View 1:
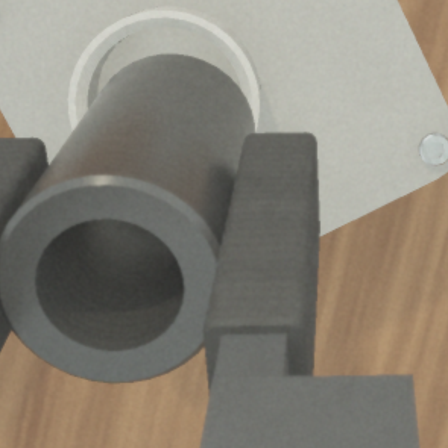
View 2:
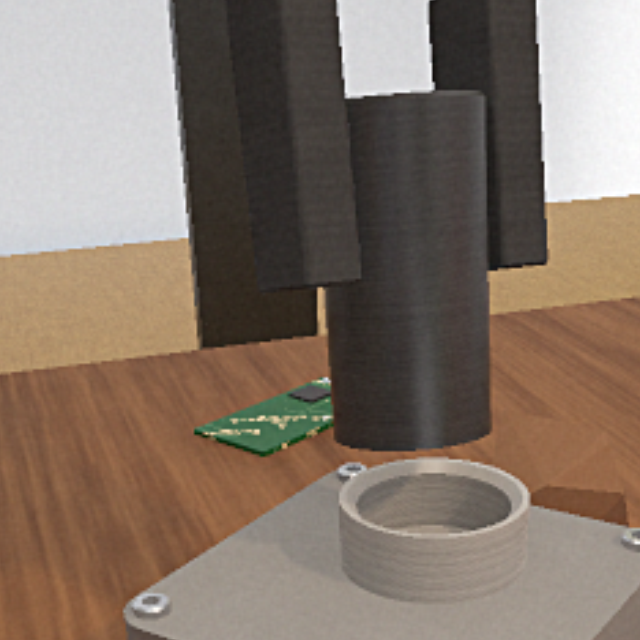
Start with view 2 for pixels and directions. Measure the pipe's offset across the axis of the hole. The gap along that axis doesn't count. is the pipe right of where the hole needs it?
no
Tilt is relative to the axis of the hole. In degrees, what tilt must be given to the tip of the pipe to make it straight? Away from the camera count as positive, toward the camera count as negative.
+9°
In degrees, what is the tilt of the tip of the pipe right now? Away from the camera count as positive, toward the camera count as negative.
-9°
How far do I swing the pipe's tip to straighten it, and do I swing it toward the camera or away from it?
9°, away from the camera
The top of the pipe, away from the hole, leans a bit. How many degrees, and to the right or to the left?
3° to the left
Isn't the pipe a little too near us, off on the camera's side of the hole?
No
